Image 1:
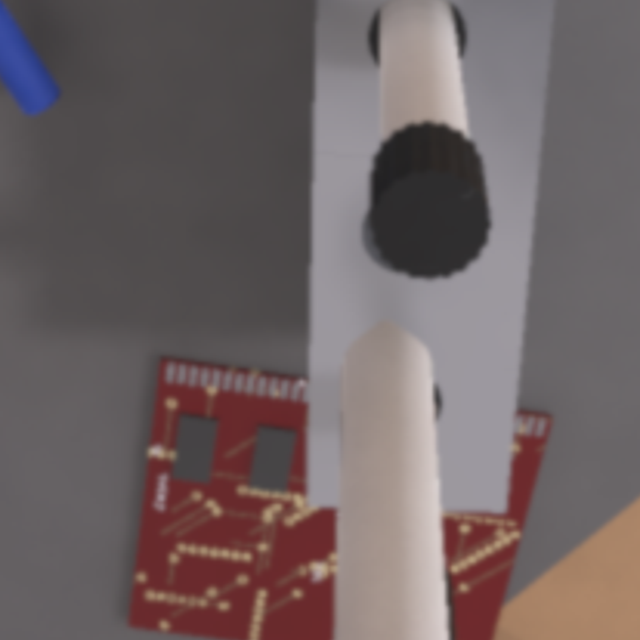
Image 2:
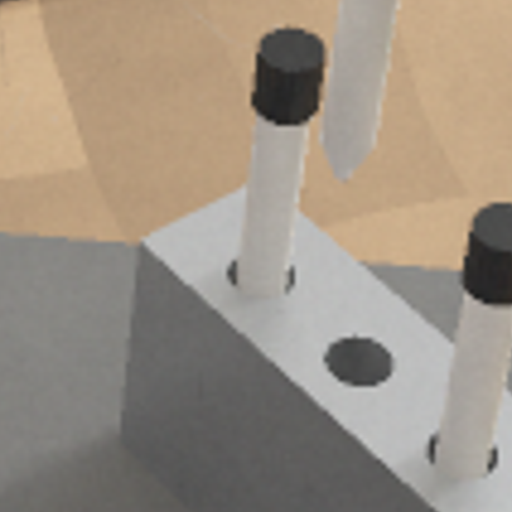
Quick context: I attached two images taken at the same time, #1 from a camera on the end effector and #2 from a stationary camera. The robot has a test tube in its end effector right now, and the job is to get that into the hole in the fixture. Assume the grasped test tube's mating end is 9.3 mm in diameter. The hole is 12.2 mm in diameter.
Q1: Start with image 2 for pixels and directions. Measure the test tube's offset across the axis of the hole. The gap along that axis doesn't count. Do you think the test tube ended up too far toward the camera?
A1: No
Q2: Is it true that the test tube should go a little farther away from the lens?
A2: No
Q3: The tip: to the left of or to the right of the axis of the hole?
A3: left
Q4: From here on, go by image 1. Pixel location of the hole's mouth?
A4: (407, 232)
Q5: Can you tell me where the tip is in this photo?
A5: (386, 329)
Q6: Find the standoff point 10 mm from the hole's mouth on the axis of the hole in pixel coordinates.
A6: (408, 266)
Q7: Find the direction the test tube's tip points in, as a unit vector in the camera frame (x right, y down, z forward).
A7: [0.00, -0.53, 0.85]
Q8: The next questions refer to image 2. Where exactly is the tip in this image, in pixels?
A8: (341, 176)
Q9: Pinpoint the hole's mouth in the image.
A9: (359, 361)
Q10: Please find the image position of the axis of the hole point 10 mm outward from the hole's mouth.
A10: (366, 322)
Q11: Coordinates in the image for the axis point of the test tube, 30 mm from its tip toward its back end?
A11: (362, 43)
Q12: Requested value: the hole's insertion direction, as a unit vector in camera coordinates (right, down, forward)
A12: [0.02, 0.72, 0.69]
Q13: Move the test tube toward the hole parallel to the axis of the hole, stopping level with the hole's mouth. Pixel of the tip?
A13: (315, 343)
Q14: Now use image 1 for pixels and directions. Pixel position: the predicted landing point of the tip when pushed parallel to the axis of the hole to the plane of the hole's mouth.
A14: (383, 177)
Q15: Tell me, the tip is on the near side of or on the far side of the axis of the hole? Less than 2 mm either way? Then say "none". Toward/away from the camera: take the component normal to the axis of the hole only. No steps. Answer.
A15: near side
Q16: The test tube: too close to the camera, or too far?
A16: Too close
